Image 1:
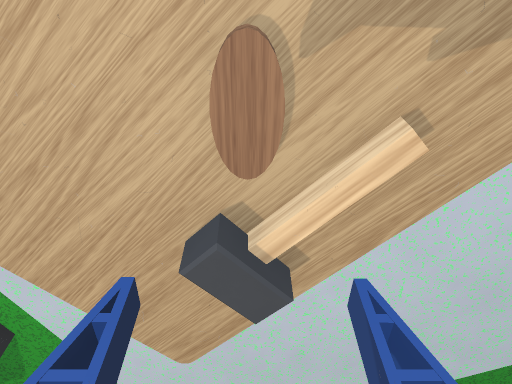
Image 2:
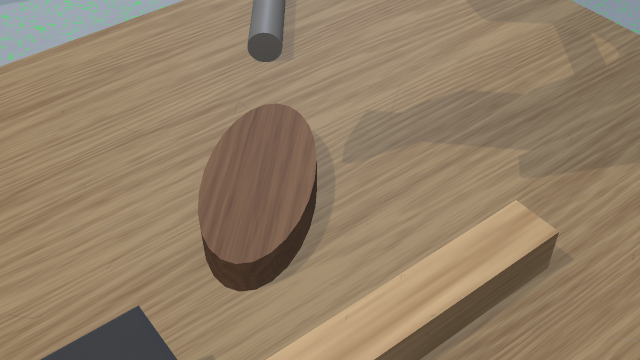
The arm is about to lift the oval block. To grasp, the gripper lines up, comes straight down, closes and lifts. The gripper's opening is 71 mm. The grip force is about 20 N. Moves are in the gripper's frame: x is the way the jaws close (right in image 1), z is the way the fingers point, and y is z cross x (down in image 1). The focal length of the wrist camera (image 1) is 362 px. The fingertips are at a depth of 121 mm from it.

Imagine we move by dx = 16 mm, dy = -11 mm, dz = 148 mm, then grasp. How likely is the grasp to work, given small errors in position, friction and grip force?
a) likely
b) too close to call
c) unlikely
c
